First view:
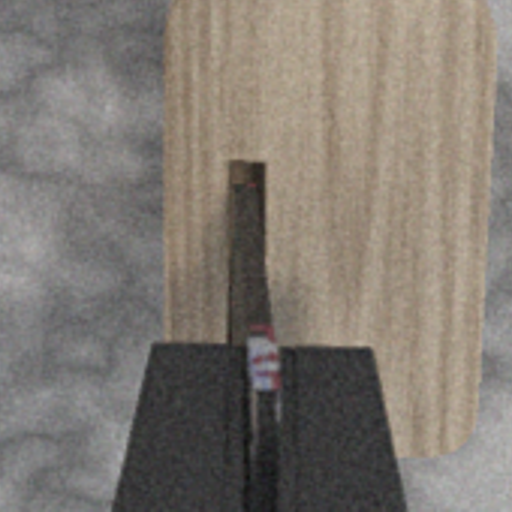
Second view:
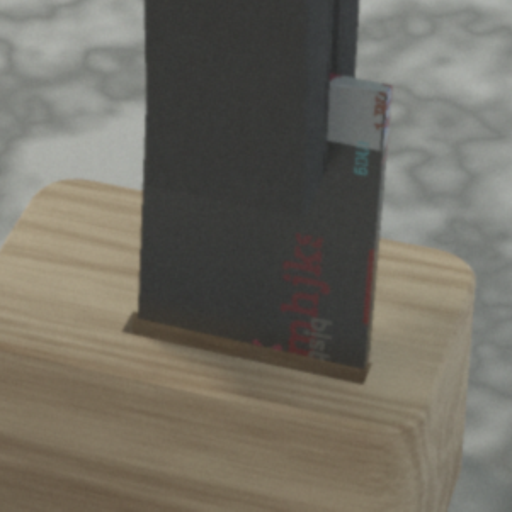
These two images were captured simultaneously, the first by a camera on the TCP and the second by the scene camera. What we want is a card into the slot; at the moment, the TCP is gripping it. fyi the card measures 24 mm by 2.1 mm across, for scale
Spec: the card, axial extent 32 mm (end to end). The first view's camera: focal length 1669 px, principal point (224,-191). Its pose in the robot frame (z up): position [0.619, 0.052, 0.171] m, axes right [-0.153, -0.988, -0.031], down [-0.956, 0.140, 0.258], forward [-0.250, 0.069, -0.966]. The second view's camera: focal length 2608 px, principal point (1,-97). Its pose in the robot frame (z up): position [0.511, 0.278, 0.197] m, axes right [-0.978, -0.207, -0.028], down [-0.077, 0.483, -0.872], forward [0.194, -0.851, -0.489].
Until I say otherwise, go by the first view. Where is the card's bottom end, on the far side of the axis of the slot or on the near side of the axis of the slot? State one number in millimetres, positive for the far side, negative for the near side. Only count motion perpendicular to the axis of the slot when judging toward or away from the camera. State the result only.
0.7

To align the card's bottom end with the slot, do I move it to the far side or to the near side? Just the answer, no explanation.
near side

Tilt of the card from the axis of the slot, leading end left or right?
left

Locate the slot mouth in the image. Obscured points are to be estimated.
(246,280)

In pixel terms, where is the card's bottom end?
(243,295)

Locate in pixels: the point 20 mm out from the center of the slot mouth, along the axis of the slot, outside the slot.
(241,404)

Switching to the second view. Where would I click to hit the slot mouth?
(245,347)

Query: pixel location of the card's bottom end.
(252,339)

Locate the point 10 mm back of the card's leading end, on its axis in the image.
(257,257)

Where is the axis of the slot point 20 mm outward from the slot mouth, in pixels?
(249,188)

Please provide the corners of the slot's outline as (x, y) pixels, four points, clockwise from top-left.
(132,310), (372,362), (363,385), (121,332)

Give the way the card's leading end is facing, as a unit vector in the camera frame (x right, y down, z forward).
[-0.01, 0.90, 0.43]

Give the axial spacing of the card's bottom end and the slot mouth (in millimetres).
1.4

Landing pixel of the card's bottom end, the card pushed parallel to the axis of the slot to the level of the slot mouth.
(251,350)

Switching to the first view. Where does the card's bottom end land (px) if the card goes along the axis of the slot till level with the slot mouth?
(243,287)

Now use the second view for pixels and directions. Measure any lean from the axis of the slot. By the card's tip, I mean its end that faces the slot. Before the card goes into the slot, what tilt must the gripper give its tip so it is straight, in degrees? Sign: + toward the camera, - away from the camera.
-3.8°

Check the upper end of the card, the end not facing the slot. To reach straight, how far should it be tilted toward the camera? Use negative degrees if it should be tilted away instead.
3.8°
